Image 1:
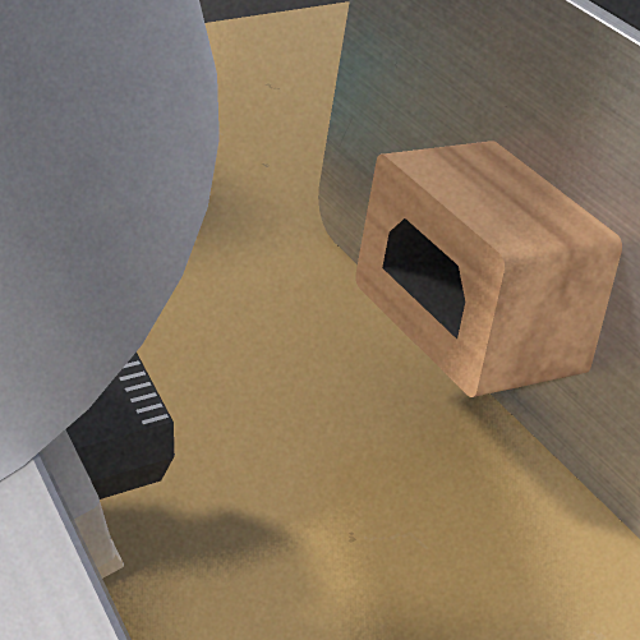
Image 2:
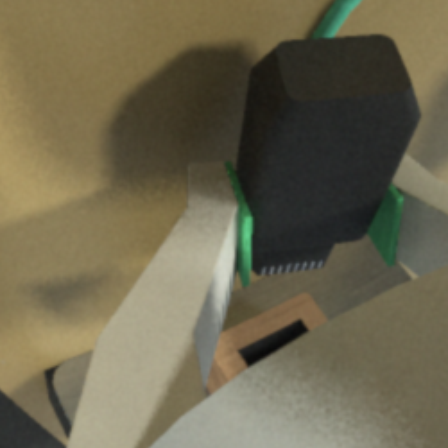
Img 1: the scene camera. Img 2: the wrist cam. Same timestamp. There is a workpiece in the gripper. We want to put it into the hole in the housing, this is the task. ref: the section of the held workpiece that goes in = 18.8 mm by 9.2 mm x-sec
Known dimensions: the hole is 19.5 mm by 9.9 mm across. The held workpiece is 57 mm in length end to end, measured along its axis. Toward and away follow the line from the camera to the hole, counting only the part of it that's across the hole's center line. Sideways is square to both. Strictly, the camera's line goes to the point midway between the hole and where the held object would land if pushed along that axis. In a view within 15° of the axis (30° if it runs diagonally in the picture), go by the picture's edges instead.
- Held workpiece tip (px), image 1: (141, 398)
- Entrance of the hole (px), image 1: (424, 272)
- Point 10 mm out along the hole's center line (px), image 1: (363, 282)
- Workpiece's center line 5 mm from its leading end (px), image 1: (105, 407)
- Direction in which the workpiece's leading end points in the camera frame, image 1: [0.82, -0.16, 0.56]
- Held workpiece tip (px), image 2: (286, 252)
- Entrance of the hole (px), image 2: (279, 349)
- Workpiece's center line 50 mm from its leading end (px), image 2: (334, 96)
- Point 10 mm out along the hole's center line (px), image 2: (289, 335)
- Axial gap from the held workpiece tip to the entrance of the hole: 44.7 mm
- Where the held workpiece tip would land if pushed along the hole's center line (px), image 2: (244, 334)
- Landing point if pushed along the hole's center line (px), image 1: (437, 341)
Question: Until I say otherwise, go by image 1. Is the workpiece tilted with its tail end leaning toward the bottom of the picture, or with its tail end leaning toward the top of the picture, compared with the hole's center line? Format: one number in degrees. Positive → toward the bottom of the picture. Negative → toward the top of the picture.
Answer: 3.6
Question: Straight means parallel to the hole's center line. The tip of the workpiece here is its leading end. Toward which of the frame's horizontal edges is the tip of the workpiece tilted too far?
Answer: Toward the top edge
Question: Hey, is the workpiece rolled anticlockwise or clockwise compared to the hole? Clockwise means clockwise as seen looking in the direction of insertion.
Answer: Clockwise
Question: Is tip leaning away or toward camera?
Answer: away
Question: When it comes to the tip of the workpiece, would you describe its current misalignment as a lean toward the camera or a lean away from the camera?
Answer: Away
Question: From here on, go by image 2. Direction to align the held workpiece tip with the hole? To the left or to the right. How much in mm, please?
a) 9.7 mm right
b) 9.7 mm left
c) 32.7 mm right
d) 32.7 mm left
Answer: a
